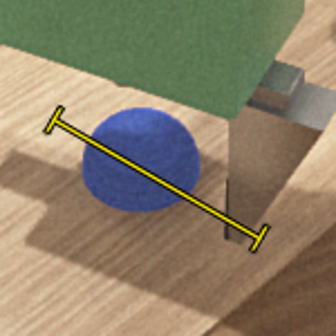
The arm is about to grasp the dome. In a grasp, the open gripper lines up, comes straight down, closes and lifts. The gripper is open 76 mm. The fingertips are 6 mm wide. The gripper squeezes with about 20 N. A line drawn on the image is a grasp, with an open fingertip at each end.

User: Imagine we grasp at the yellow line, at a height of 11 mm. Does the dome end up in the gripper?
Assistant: No
